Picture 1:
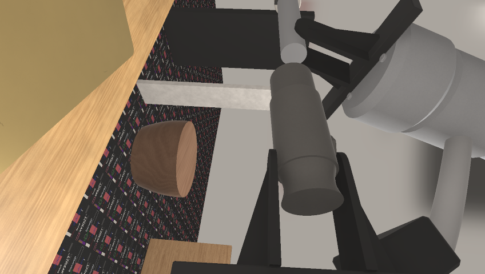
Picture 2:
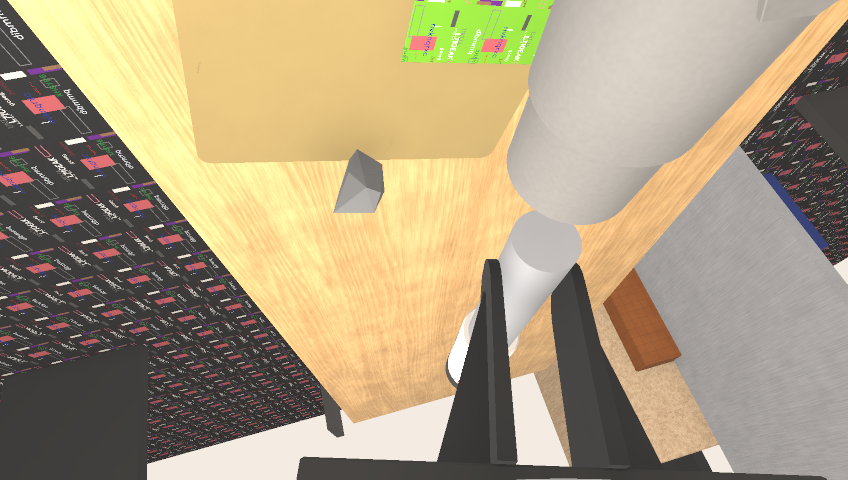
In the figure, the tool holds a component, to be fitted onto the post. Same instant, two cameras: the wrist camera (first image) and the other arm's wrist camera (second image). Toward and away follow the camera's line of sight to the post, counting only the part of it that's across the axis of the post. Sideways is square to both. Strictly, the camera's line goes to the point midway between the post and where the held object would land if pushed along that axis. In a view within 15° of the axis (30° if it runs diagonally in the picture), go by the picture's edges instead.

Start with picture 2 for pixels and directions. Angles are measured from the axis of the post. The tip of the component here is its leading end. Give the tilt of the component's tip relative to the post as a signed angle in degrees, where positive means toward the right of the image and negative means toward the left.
-2.0°

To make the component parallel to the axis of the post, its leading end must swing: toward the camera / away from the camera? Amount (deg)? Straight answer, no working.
Toward, 1.8°

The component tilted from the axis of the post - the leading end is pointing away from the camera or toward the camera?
Away

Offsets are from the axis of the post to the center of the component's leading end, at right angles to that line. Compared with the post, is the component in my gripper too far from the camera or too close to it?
It's too far from the camera.
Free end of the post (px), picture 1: (293, 54)
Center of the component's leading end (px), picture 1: (290, 79)
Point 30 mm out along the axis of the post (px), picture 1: (297, 86)
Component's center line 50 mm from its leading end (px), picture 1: (303, 151)
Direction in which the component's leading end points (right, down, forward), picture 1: [0.00, -0.77, 0.63]
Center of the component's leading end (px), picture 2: (569, 168)
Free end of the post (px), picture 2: (546, 240)
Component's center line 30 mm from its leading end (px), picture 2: (652, 33)
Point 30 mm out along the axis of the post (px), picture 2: (598, 154)
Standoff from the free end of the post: 22.5 mm
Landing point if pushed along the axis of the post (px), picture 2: (536, 229)
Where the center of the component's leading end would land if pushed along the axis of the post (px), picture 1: (288, 56)
